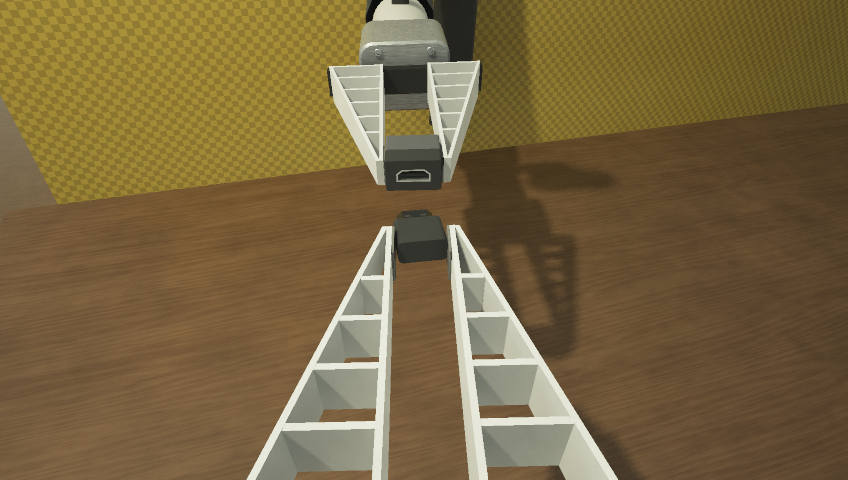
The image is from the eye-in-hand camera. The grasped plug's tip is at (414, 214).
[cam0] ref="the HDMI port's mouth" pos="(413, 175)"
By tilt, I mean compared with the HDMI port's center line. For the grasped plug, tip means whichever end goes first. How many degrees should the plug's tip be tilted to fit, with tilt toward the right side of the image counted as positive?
6°
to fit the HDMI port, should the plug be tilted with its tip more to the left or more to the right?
right
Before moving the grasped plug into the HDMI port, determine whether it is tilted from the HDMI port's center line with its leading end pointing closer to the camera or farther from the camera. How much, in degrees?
7° farther
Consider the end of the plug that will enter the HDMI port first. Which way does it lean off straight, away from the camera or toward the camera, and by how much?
Away from the camera, 7°
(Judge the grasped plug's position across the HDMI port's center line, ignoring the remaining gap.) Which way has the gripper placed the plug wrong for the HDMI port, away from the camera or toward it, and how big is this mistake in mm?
Toward the camera, 6.4 mm.
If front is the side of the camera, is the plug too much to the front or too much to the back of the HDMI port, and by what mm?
Too much to the front, 6.4 mm.
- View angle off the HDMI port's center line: 32°
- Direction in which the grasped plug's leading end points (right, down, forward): [-0.13, -0.53, 0.84]
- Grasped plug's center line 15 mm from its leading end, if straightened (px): (414, 239)
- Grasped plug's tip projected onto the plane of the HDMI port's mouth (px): (413, 163)
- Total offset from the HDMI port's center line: 6.4 mm
